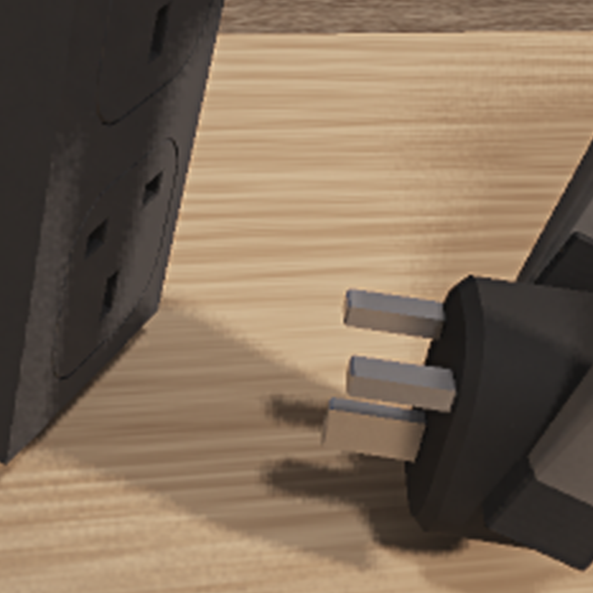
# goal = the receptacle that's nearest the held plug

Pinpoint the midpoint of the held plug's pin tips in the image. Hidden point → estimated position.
(334, 386)

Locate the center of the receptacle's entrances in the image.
(116, 259)

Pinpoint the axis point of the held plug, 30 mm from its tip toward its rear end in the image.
(513, 414)

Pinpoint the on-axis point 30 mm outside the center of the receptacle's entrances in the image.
(271, 319)

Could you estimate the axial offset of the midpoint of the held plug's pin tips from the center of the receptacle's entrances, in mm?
44 mm

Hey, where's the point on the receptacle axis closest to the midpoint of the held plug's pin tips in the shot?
(346, 348)

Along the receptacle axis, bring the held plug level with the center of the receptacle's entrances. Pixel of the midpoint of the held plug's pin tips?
(109, 296)

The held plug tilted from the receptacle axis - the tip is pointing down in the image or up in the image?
down

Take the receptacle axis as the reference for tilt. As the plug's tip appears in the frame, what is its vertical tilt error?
Tip tilted down

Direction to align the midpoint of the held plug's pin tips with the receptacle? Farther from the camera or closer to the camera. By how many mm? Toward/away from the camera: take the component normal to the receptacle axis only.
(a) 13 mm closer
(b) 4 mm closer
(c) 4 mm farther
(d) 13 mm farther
b

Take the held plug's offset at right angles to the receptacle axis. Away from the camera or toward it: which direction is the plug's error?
Away from the camera.

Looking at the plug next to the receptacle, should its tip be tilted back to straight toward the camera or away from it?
Its tip should be tilted back away from the camera.
